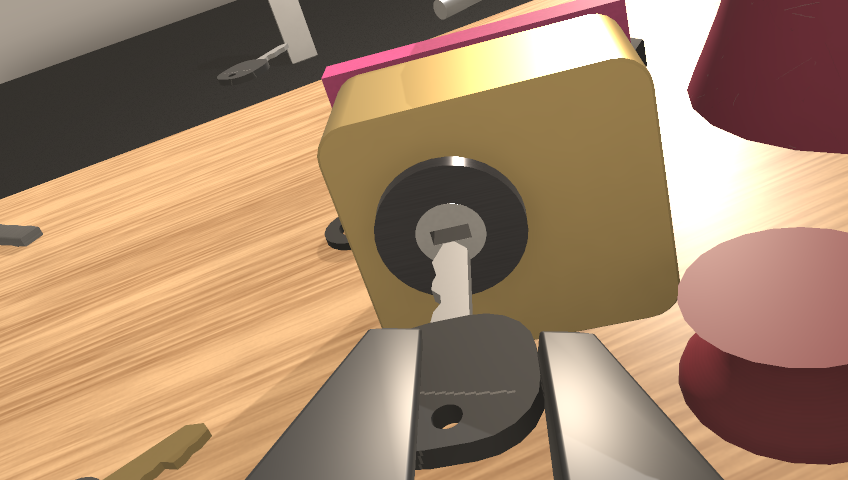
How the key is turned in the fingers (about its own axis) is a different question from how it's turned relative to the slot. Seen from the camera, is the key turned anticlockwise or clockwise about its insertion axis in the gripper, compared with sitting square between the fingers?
Anticlockwise
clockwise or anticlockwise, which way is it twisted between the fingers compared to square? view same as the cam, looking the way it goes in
anticlockwise
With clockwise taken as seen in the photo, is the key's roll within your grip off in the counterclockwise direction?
Yes
